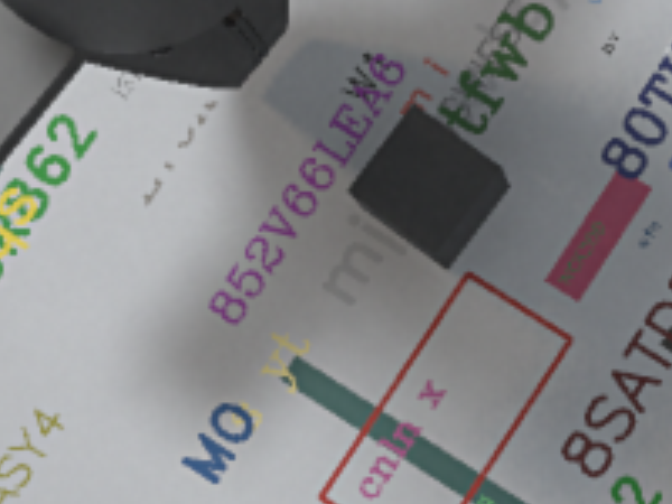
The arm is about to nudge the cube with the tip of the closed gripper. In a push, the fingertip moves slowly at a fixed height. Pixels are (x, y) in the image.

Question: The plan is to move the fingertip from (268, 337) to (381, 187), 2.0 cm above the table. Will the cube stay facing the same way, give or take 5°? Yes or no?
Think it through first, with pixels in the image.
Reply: In the image, it goes mostly up.
The center of mass is at (430, 188). Projected to the push's height, it's at (426, 182).
The push's line passes left of the center of mass.
Pushing up, left of the center of mass, turns it clockwise.
Answer: No
